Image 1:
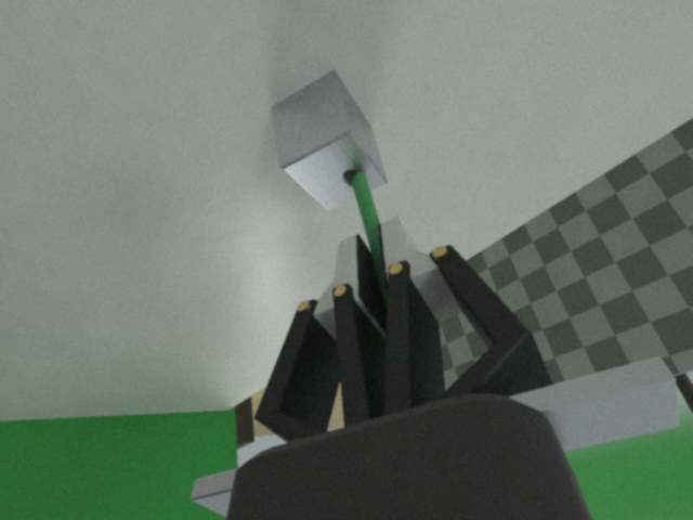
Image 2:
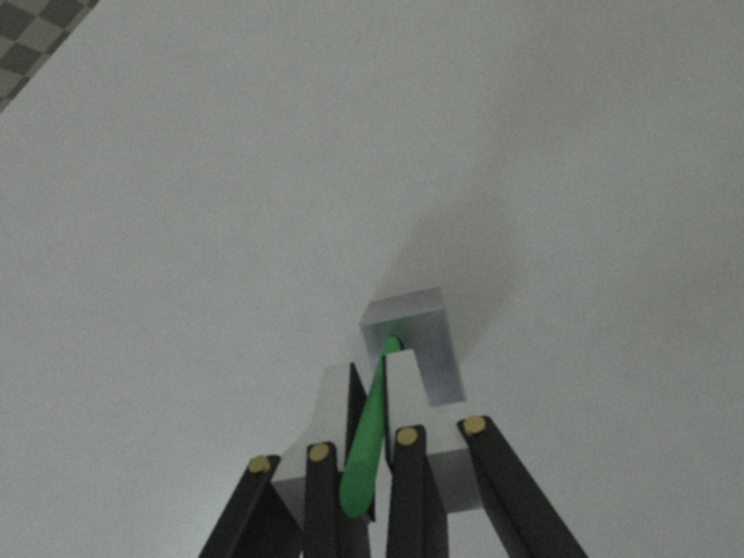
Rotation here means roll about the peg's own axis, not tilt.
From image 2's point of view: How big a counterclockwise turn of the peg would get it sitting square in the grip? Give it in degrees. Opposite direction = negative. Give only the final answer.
24
